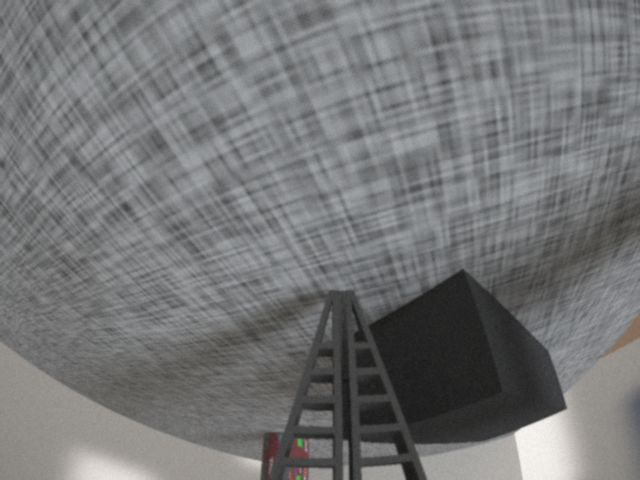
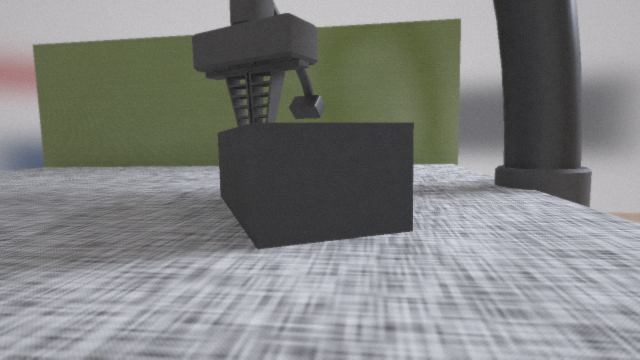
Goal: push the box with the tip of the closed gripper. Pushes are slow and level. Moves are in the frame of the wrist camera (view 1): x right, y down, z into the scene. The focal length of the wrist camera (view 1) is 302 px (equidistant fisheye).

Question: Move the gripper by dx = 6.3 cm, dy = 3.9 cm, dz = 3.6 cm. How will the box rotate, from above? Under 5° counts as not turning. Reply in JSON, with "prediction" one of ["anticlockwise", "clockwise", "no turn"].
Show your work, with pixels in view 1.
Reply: The push goes from (341, 292) to (436, 341).
In view 1, it goes mostly right.
The center of mass is at (480, 388). Projected to the push's height, it's at (472, 358).
The push's line passes through the center of mass.
Pushing right, through the center of mass, slides it with almost no turn.
Answer: {"prediction": "no turn"}
